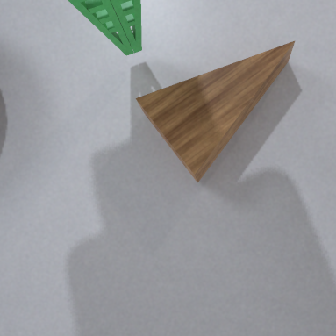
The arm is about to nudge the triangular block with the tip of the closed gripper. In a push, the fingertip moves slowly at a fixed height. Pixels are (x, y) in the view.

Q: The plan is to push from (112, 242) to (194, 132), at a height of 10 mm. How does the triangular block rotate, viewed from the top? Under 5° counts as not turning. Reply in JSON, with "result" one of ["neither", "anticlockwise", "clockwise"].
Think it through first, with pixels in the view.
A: In the view, it goes mostly up.
The center of mass is at (210, 110).
The push's line passes through the center of mass.
Pushing up, through the center of mass, slides it with almost no turn.
Answer: {"result": "neither"}
